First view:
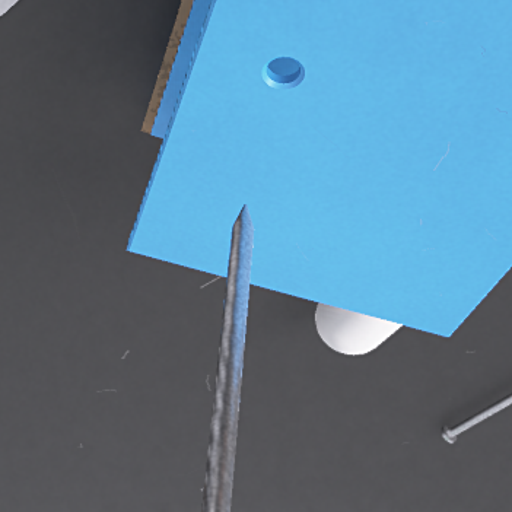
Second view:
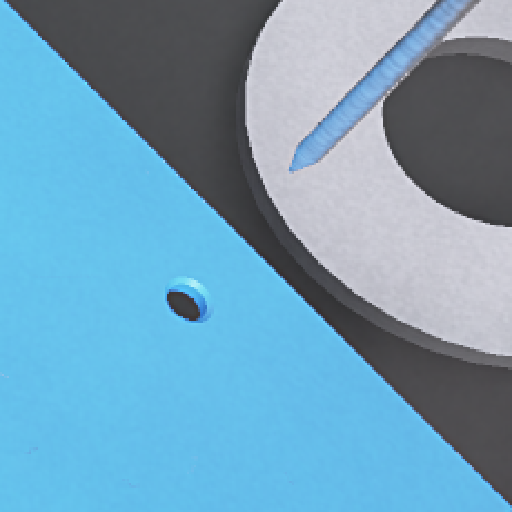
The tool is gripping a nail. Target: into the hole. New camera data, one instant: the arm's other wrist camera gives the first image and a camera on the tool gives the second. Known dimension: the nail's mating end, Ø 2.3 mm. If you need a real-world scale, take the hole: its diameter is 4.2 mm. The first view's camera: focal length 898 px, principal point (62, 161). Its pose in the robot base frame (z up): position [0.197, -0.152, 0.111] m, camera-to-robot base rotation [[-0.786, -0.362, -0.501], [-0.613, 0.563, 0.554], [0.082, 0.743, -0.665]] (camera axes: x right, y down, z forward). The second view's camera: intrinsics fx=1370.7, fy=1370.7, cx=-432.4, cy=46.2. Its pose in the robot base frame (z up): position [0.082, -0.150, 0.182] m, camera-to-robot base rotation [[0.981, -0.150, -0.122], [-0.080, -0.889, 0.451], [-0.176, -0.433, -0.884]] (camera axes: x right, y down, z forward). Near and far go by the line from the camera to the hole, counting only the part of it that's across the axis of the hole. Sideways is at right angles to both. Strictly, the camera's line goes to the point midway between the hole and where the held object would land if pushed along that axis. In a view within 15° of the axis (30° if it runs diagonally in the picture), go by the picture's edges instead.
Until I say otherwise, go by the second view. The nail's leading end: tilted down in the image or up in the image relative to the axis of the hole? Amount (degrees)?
0°
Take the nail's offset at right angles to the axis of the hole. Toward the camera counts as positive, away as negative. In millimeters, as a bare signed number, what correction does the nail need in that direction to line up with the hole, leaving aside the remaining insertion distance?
2.8
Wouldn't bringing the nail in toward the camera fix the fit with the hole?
Yes
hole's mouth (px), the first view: (283, 73)
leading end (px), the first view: (245, 205)
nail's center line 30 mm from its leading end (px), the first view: (220, 460)
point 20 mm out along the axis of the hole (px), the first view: (275, 189)
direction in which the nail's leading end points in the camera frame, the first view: [0.21, -0.70, 0.69]
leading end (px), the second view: (290, 171)
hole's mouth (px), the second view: (189, 299)
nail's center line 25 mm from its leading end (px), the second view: (448, 11)
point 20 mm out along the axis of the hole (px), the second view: (283, 207)
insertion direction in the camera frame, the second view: [-0.07, 0.58, 0.81]
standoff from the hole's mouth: 21.4 mm
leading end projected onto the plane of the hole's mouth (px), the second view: (190, 272)
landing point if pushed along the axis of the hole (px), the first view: (257, 80)
